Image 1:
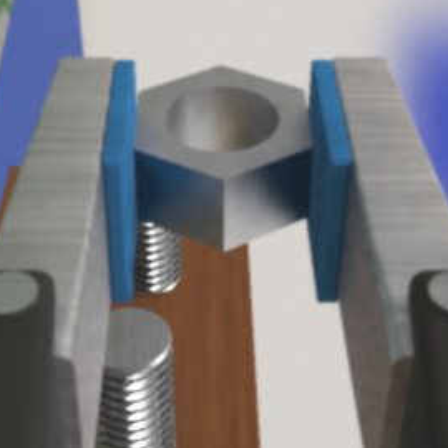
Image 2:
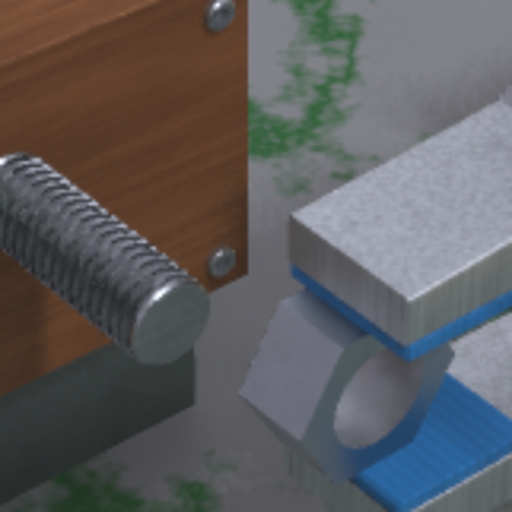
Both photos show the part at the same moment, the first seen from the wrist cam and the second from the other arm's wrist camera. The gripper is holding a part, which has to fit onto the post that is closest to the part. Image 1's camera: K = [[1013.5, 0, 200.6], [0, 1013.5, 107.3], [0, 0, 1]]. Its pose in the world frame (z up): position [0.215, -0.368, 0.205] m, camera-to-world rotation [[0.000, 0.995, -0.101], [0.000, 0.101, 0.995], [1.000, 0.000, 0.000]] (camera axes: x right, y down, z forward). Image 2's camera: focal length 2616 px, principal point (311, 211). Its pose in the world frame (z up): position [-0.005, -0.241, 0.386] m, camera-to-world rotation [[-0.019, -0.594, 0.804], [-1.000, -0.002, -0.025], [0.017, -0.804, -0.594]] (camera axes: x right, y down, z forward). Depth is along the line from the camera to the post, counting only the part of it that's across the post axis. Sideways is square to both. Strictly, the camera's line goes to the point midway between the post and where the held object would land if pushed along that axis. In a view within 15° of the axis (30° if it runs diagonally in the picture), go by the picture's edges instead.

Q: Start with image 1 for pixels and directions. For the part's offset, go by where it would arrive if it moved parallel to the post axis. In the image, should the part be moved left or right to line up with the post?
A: Left
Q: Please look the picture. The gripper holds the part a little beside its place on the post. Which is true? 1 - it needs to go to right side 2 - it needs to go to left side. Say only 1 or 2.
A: 2
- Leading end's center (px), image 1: (222, 189)
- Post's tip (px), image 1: (128, 337)
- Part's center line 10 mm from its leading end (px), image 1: (222, 119)
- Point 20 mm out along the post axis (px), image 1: (121, 218)
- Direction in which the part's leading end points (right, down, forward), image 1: [0.01, 0.82, 0.57]
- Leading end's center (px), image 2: (315, 348)
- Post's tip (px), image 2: (172, 325)
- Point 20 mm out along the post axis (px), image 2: (282, 412)
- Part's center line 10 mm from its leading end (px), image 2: (378, 395)
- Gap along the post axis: 24.8 mm
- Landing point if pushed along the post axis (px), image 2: (174, 241)
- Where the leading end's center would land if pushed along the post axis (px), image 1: (220, 339)
